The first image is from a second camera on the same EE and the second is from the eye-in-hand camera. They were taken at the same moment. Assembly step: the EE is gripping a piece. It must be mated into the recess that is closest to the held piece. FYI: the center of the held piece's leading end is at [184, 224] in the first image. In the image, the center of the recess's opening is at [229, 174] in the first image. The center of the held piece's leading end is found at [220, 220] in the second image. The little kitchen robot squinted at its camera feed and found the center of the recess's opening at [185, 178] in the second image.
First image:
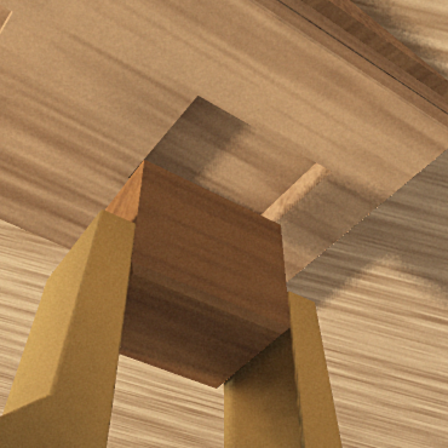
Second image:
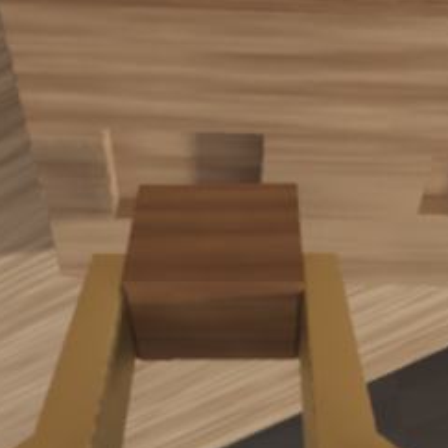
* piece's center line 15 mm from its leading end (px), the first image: [180, 293]
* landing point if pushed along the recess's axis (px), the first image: [186, 167]
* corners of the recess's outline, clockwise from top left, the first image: [198, 95], [331, 171], [256, 240], [128, 177]
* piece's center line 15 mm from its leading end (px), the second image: [216, 286]
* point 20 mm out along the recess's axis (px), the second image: [175, 253]
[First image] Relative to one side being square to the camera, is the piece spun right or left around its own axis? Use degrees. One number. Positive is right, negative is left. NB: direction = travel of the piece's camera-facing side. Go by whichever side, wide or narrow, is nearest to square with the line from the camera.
29
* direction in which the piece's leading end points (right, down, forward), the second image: [0.00, -0.65, 0.76]
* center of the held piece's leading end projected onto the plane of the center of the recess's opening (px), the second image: [223, 167]
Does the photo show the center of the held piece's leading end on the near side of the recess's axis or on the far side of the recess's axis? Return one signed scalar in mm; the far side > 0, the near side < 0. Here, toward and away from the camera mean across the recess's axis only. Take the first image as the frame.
-2
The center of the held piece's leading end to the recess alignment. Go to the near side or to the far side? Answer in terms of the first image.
far side
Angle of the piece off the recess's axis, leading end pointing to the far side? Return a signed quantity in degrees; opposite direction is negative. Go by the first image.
0
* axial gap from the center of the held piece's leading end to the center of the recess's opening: 15 mm
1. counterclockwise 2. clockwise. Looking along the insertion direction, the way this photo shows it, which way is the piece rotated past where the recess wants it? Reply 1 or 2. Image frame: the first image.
1
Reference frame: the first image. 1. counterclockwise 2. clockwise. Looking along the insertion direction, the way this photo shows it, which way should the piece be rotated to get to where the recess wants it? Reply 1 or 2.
2
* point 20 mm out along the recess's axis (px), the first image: [231, 253]
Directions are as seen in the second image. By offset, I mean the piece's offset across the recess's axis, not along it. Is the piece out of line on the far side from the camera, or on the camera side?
On the camera side, 4 mm.
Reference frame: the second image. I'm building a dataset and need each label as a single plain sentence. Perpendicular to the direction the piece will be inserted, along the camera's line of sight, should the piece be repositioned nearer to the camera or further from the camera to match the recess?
It should be repositioned further from the camera.
